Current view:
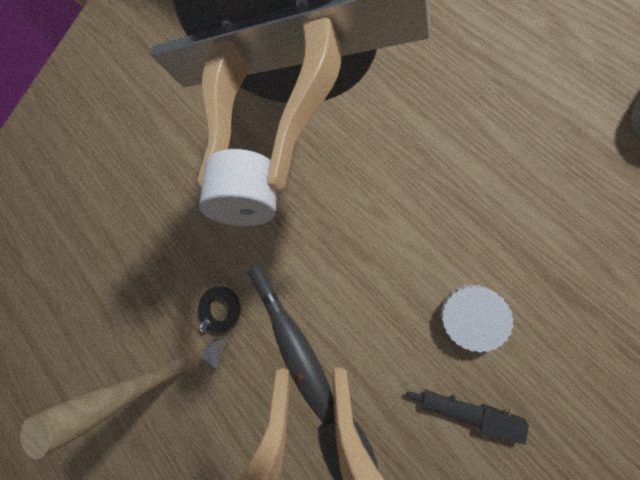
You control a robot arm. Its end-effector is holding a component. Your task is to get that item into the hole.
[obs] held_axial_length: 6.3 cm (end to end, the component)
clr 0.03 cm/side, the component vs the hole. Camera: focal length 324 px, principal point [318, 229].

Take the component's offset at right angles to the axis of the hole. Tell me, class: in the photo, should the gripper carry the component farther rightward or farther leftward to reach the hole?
It should carry it farther leftward.

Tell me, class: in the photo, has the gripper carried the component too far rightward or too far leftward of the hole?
It has carried it too far rightward.

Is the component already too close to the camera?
Yes

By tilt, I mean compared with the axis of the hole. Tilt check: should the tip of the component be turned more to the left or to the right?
right

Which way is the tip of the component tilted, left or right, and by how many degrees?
Left, 29 degrees

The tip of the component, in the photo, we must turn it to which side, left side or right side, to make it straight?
right
